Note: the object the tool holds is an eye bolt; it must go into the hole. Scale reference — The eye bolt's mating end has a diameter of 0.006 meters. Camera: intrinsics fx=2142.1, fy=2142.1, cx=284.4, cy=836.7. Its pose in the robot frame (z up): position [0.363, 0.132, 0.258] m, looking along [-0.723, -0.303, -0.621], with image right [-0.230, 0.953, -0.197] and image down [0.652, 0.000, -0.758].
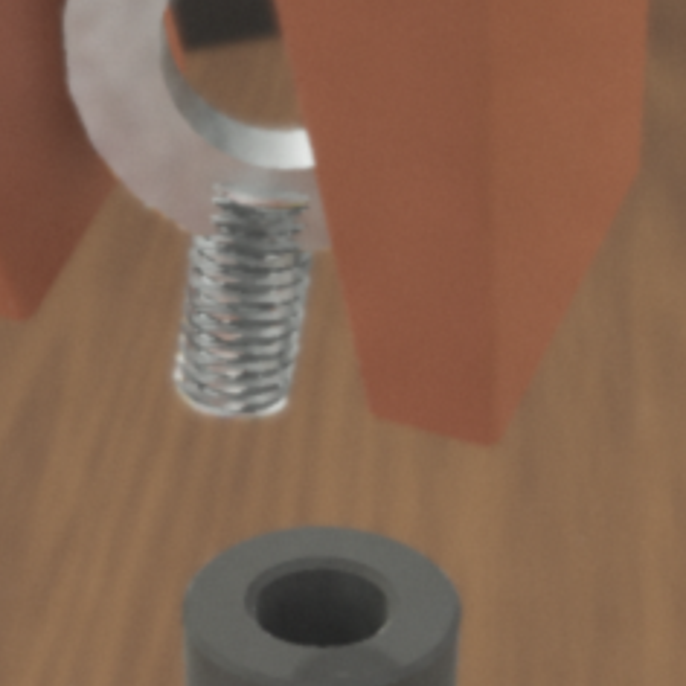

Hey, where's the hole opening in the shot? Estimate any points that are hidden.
(321, 600)
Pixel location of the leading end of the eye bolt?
(231, 390)
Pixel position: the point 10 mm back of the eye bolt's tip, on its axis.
(258, 209)
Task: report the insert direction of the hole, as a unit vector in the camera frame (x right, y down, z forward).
[0.00, 0.74, 0.67]
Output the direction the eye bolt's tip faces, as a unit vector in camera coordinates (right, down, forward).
[-0.14, 0.71, 0.69]
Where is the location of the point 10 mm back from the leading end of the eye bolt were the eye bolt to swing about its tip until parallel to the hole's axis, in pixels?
(227, 203)
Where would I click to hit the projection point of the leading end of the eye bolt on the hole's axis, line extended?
(324, 428)
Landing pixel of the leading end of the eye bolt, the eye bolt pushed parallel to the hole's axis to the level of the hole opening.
(234, 560)
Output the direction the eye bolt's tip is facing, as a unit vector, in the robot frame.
[-0.01, -0.35, -0.94]
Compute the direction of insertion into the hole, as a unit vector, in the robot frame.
[0.00, -0.20, -0.98]
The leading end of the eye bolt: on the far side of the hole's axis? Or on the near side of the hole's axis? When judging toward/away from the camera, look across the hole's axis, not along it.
Far side
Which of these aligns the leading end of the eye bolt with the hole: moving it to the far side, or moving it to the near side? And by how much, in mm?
3.7 mm to the near side
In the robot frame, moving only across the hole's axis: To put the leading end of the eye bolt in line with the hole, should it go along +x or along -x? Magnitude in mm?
2.5 mm +x
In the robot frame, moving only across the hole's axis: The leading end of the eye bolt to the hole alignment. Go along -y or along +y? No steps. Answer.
+y
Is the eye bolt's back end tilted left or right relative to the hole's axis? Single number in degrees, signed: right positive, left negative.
+8
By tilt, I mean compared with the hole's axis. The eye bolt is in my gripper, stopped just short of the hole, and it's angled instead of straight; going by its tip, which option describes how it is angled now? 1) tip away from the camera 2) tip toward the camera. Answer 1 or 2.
1
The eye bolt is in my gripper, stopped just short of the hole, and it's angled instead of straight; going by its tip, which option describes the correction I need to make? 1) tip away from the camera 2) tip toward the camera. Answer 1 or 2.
2
